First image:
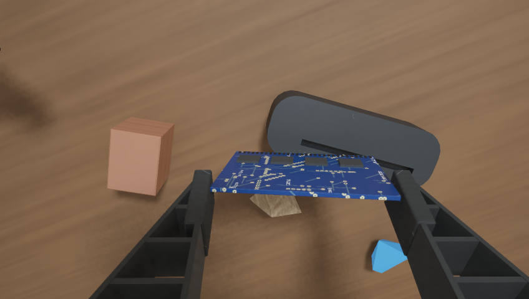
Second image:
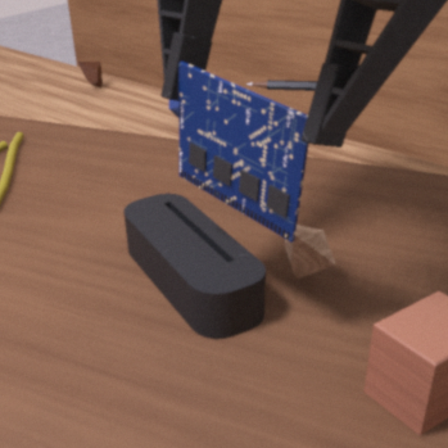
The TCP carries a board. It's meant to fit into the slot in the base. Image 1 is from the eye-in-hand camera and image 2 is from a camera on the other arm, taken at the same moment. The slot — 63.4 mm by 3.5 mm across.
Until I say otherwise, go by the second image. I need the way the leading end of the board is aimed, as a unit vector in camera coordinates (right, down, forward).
[0.02, 0.77, 0.64]
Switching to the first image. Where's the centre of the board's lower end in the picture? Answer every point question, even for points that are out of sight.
x=303, y=155
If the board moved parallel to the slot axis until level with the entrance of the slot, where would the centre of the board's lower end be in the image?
x=297, y=139
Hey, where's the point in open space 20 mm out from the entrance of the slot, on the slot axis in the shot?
x=368, y=169
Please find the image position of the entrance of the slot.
x=357, y=157
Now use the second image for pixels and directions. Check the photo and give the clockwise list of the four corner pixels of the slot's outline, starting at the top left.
x=163, y=203, x=169, y=201, x=234, y=260, x=227, y=262
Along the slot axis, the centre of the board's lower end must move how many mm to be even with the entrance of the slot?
27.4 mm
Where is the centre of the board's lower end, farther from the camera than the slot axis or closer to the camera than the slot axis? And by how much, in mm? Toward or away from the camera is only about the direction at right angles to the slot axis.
closer, 30.4 mm
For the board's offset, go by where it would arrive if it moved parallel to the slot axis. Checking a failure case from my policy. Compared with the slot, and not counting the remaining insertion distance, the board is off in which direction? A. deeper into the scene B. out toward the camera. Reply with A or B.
B
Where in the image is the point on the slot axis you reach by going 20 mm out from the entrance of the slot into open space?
x=194, y=190
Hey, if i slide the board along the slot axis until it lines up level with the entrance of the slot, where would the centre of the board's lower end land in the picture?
x=233, y=264
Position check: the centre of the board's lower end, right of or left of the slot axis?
right
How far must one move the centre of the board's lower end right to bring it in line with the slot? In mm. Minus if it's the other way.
-15.8
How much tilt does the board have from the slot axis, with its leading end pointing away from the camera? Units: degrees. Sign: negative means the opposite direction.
6.6
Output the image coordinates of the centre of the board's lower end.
x=232, y=206
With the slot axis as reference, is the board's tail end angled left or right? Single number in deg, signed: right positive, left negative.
3.4
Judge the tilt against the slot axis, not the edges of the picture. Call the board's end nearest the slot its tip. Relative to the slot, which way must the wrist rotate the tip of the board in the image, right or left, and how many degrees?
Right, 3.4 degrees
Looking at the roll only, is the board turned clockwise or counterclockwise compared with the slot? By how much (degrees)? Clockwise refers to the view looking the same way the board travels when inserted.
counterclockwise, 15.1°
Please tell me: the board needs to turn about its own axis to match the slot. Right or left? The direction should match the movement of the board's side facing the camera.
left
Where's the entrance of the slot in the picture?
x=196, y=229
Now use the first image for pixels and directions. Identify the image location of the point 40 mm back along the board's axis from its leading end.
x=303, y=184
